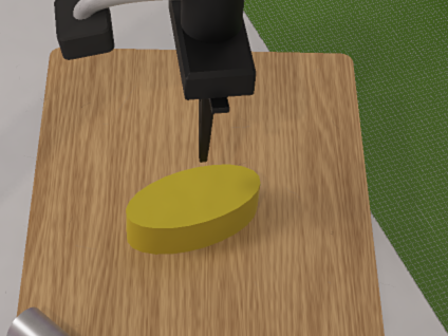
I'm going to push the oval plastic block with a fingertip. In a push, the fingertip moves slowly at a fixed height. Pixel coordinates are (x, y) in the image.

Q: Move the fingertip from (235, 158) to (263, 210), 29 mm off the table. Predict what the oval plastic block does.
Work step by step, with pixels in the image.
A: In the image, it goes mostly down.
The center of mass is at (193, 209). Projected to the push's height, it's at (193, 202).
The push's line passes right of the center of mass.
Pushing down, right of the center of mass, turns it clockwise.
Answer: It slides, and turns clockwise by about 30° (seen from above).
